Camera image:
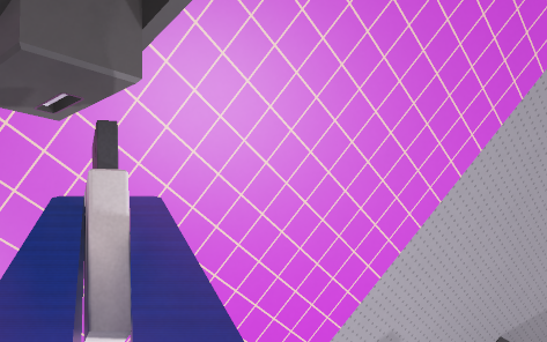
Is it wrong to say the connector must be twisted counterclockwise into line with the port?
Yes

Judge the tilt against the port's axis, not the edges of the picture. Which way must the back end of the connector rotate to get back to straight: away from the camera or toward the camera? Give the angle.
Away from the camera, 12.0°

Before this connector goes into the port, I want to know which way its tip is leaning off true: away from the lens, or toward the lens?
Away from the lens

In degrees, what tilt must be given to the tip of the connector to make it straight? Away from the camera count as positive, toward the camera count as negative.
-12.0°

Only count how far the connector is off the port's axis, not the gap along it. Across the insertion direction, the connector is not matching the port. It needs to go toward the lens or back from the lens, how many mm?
Back from the lens, 9.5 mm.

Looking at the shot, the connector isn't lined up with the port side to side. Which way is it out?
Right

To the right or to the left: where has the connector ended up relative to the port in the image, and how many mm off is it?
To the right, 10.6 mm

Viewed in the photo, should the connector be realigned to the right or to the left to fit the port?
Left

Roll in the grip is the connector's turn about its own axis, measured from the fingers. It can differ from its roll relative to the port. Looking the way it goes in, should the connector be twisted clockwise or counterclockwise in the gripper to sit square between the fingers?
It should be twisted counterclockwise in the gripper.

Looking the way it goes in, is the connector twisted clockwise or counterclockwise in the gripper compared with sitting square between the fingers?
It's twisted clockwise in the gripper.

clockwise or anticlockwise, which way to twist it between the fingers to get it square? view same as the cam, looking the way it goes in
anticlockwise
